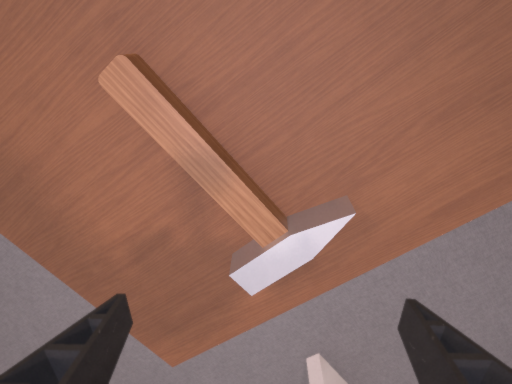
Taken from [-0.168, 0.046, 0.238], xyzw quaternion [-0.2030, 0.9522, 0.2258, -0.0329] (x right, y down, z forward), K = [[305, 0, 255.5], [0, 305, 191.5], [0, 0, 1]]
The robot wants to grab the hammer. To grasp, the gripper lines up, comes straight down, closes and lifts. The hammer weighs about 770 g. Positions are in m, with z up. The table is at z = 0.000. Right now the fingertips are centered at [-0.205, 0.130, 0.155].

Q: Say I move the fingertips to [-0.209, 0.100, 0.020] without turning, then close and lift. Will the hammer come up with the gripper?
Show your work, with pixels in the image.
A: Open fingertips: [217, 140] and [357, 140]
Their height above the table: 0.020 m
Way in: a finger hits the hammer at [213, 151].
Answer: No
